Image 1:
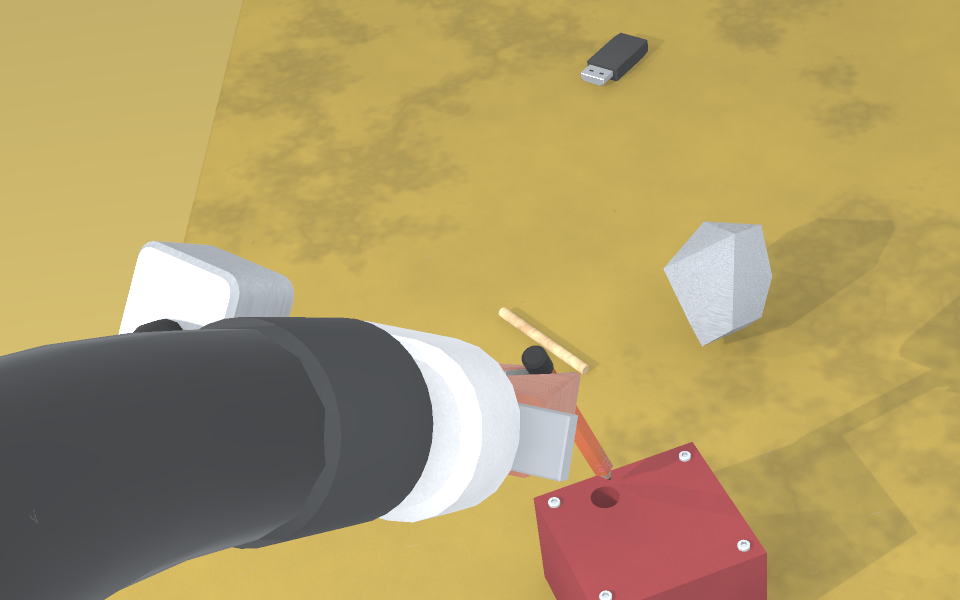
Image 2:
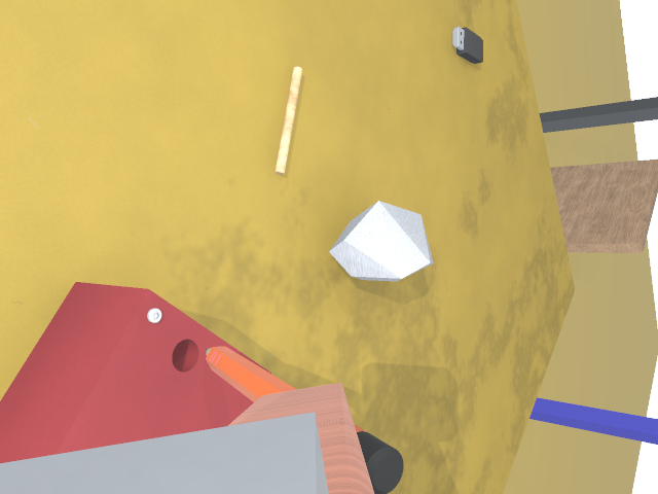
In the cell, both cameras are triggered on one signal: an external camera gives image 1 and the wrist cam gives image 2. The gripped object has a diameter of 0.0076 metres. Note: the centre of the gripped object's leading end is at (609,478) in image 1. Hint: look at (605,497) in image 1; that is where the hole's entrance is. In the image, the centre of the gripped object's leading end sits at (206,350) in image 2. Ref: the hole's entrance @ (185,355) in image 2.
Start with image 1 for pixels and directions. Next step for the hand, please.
Tilt the gripped object's back end 11.5 degrees right and 18.8 degrees away from the camera, pivoting on its leading end. Move the gripped object 2.1 mm left and 4.9 mm towards the camera. Then guide it straight in.
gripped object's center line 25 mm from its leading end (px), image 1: (591,449)
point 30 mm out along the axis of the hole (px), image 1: (599,435)
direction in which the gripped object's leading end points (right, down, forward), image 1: [0.30, 0.47, 0.83]
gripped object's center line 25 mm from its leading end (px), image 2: (235,369)
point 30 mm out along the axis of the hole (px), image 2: (255,370)
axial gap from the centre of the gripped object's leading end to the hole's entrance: 3.5 mm
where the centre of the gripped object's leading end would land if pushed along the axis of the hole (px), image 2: (199,348)
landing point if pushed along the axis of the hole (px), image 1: (610,485)

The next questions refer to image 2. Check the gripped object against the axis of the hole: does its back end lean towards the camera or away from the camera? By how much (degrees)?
20.4 degrees towards

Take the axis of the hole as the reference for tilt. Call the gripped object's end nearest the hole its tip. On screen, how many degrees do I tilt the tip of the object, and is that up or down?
8.3°, down

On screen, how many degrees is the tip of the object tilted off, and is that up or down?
8.3°, up
